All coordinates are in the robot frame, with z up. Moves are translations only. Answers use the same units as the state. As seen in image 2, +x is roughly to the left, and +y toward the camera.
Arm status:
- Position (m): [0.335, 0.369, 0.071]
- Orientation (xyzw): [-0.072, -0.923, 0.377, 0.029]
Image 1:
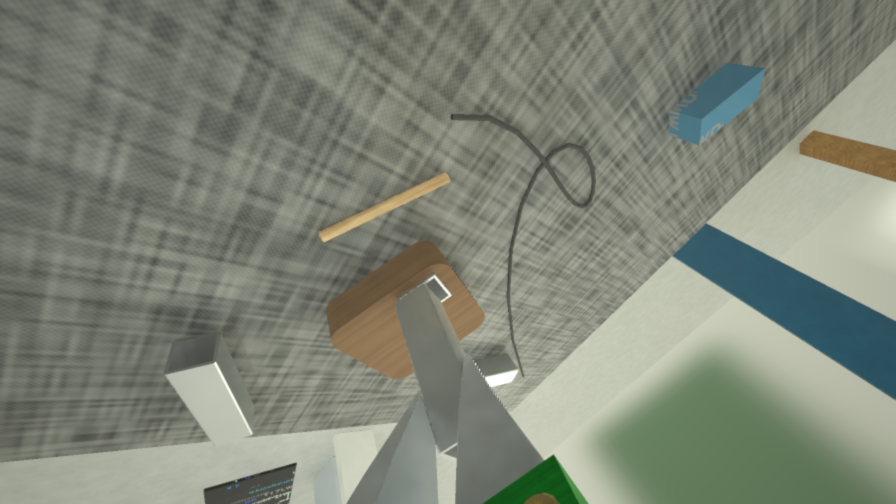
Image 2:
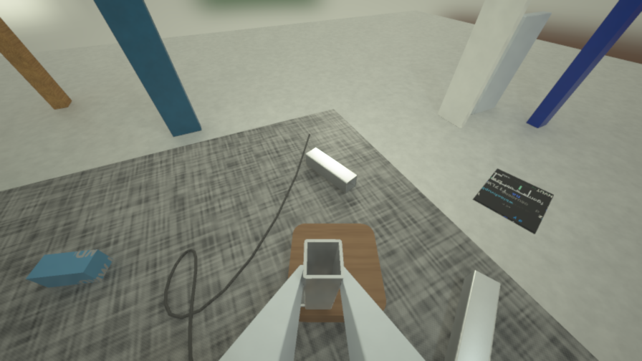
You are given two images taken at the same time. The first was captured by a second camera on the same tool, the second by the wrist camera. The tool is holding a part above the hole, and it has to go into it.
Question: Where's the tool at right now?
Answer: [0.335, 0.369, 0.071]

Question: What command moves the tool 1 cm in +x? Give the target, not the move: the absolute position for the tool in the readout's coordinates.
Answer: [0.345, 0.369, 0.071]
